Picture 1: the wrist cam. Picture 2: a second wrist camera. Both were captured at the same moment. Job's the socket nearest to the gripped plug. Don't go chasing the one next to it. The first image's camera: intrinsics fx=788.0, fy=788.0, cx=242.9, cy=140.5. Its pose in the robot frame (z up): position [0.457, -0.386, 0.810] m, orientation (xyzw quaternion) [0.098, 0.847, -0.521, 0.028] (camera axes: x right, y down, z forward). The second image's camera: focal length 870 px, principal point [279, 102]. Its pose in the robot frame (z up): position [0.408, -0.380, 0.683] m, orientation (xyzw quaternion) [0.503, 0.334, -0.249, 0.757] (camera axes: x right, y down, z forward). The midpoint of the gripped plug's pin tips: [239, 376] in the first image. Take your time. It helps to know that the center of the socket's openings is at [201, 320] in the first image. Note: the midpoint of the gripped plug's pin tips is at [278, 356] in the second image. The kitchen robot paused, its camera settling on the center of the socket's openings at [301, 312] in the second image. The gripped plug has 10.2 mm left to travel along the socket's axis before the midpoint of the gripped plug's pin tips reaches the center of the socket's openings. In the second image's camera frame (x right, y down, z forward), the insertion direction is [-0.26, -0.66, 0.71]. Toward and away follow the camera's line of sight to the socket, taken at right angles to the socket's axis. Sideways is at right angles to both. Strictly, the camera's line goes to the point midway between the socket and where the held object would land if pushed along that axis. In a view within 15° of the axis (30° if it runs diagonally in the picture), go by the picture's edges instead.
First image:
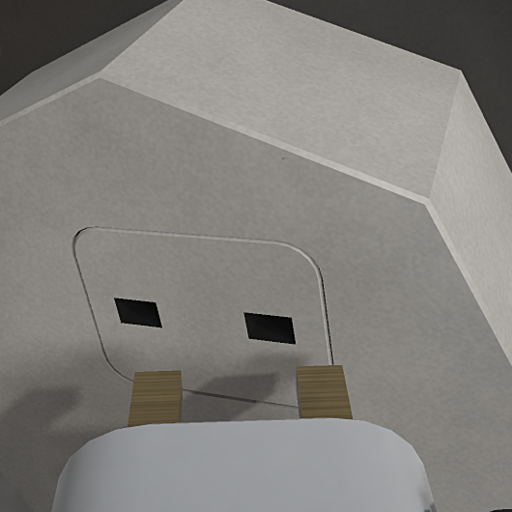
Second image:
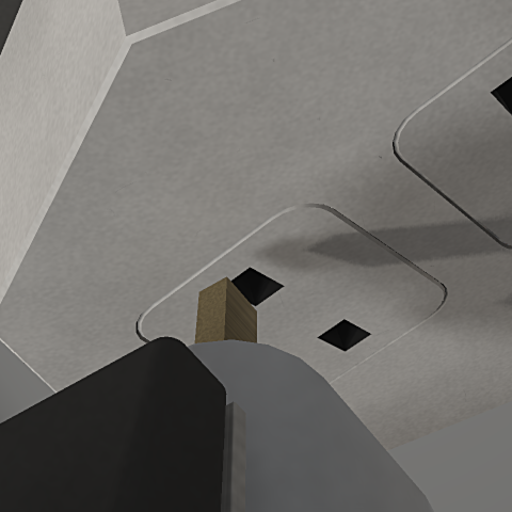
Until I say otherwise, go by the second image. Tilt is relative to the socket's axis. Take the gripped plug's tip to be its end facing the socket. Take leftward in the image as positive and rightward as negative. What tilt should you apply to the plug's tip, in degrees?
10.0°

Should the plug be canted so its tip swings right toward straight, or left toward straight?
Left

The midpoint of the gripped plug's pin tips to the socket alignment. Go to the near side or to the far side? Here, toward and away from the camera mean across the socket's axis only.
far side

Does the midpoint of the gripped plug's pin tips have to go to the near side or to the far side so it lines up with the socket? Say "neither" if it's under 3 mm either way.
far side

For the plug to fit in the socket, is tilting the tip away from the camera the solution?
No

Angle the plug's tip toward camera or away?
toward

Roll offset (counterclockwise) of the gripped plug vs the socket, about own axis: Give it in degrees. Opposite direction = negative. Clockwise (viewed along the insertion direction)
-7.4

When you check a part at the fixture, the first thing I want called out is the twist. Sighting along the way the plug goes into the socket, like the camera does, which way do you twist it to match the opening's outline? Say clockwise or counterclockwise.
counterclockwise
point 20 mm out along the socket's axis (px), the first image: [146, 420]
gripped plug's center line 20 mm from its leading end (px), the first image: [242, 501]
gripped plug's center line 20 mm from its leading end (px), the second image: [283, 493]
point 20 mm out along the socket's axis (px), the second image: [346, 446]
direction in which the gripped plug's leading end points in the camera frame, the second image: [-0.03, -0.45, 0.89]
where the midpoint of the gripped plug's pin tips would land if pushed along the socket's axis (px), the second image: [258, 290]
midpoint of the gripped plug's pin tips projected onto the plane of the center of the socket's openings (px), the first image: [261, 327]
